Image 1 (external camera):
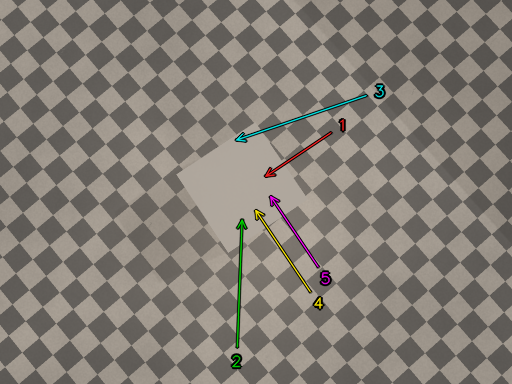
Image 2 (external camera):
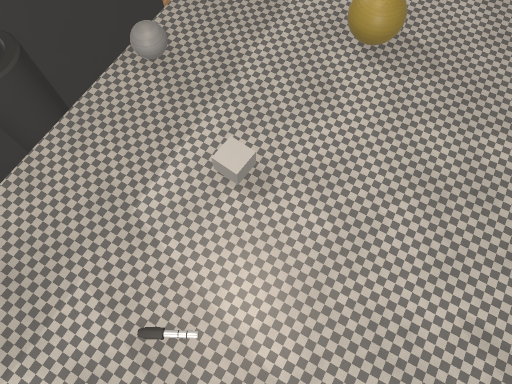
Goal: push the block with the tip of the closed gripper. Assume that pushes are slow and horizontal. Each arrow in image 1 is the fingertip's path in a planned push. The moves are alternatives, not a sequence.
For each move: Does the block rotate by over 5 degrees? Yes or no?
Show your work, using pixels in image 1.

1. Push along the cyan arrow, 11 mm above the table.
Center of mass: [242, 189]
Path: [366, 95] to [236, 139]
Looking along the push, its line passes 18 mm right of the center of mass.
Pushing on the right turns it counterclockwise.
Answer: Yes

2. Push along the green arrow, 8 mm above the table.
Center of mass: [242, 189]
Path: [237, 347] to [242, 220]
The line of the push goes through the center of mass.
The fingertip meets that side 36° from head-on, so it slides along it, and the force ends up left of the center of mass.
That turns it clockwise.
Answer: Yes
